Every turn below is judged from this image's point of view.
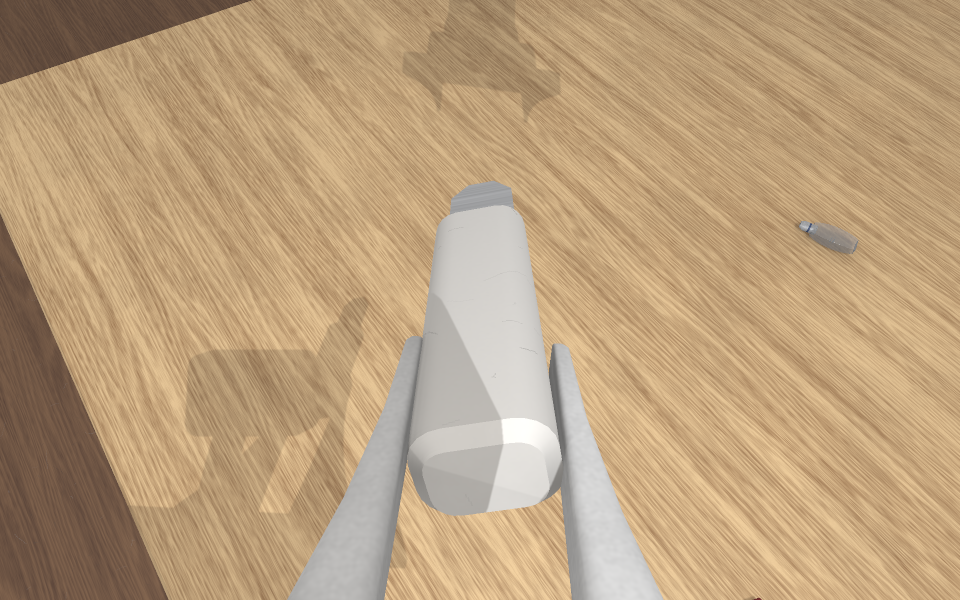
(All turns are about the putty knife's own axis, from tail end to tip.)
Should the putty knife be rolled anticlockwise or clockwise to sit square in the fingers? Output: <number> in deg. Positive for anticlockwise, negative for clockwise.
-13
